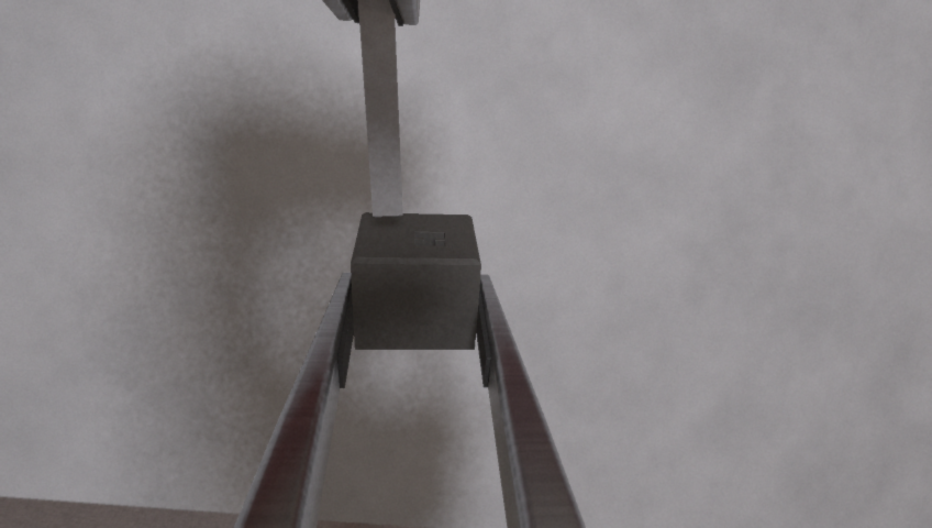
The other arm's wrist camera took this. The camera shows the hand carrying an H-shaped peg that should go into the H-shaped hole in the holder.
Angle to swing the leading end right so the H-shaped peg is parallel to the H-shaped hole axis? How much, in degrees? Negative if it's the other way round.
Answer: -2
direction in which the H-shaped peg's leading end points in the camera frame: [-0.02, 0.87, 0.48]
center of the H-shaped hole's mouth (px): (429, 238)
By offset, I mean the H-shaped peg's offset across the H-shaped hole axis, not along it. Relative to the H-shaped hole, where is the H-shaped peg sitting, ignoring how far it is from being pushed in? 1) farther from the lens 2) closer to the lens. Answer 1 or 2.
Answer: 2
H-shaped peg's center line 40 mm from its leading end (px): (379, 51)
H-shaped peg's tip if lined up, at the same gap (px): (430, 200)
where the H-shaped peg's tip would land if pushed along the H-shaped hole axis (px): (388, 251)
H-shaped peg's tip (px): (388, 211)
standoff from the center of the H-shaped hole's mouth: 11.9 mm
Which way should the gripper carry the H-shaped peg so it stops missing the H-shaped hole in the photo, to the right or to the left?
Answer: It should carry it to the right.
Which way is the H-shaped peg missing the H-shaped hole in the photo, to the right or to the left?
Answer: It's missing it to the left.
